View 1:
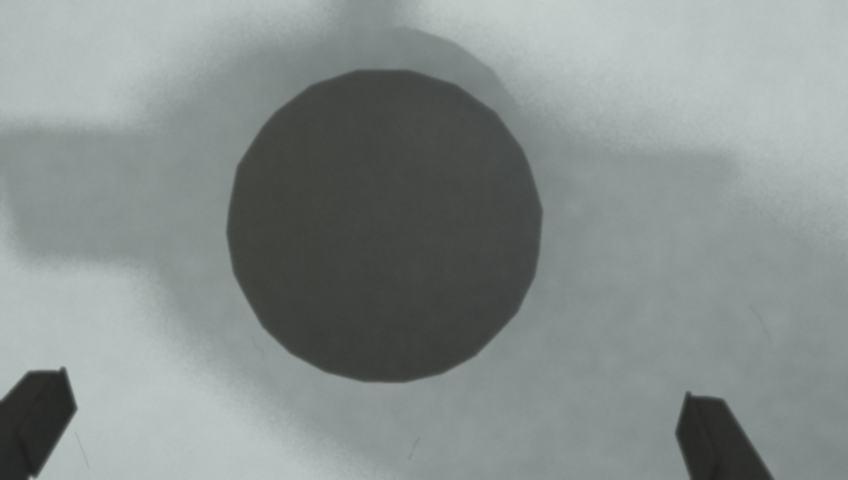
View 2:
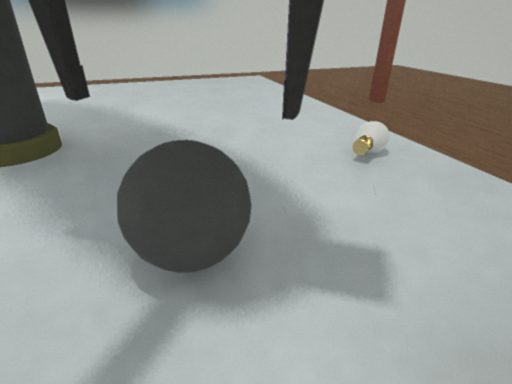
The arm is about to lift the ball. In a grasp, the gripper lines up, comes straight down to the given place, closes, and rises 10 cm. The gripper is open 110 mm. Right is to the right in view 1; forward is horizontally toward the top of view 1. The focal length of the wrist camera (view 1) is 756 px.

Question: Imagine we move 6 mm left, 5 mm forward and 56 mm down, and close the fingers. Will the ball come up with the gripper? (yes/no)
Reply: yes

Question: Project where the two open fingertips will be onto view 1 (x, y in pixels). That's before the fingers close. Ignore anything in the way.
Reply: (141, 211) and (598, 228)

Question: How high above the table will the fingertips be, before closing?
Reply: 36 mm

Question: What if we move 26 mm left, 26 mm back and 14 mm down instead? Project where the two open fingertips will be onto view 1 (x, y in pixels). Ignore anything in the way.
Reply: (10, 431) and (519, 452)

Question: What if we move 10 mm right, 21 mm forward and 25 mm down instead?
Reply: (154, 220) and (720, 240)

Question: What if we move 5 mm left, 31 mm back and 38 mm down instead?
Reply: (148, 378) and (597, 395)

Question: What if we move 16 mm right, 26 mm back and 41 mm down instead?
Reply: (235, 355) and (686, 372)

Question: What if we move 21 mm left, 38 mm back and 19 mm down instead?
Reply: (56, 453) and (534, 473)

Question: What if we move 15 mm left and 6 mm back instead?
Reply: (3, 412) and (593, 436)

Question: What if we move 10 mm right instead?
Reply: (126, 389) and (736, 413)
